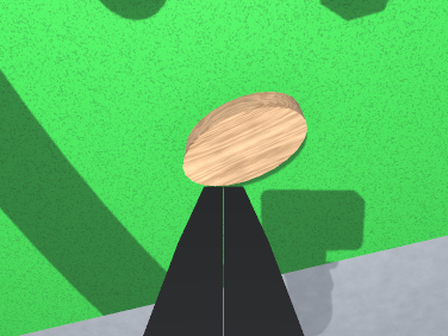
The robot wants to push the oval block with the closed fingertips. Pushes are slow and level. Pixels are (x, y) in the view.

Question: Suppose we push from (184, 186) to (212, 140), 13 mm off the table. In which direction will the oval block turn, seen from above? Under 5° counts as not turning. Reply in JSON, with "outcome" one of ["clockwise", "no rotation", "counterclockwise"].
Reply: {"outcome": "clockwise"}
